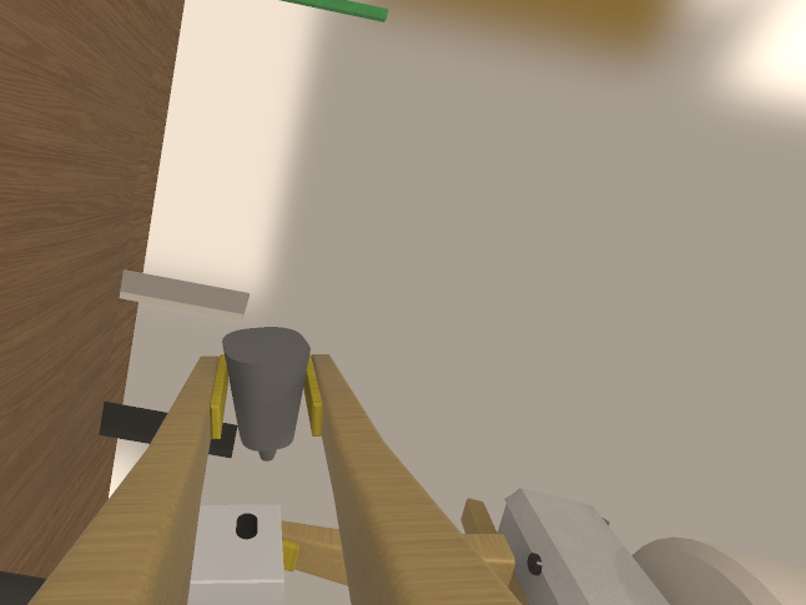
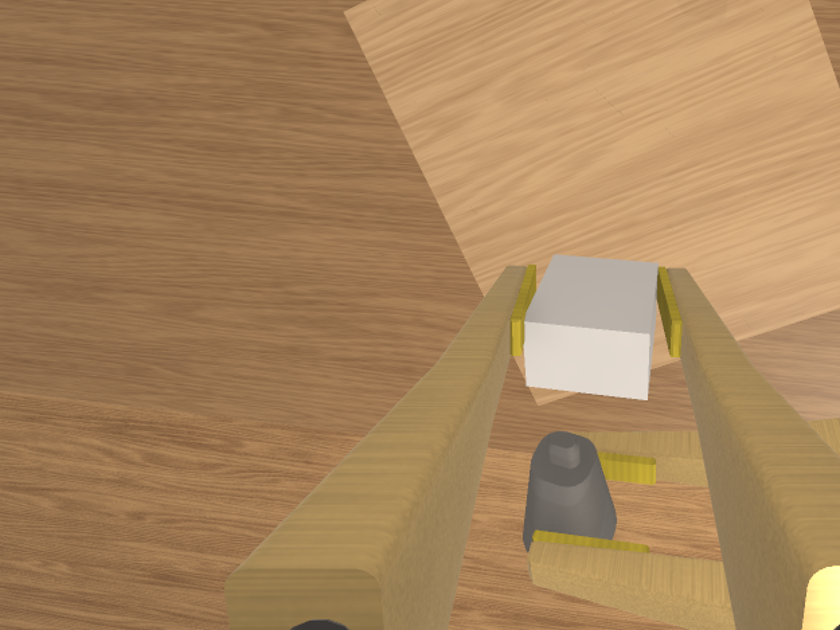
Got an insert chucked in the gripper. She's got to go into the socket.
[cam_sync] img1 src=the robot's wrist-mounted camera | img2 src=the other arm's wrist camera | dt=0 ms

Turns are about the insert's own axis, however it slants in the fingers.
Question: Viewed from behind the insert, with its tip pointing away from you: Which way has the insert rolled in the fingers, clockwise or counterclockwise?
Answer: Counterclockwise
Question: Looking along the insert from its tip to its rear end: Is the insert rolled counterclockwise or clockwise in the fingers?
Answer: Clockwise
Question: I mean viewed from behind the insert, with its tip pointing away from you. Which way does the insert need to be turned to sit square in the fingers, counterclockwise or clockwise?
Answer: Clockwise
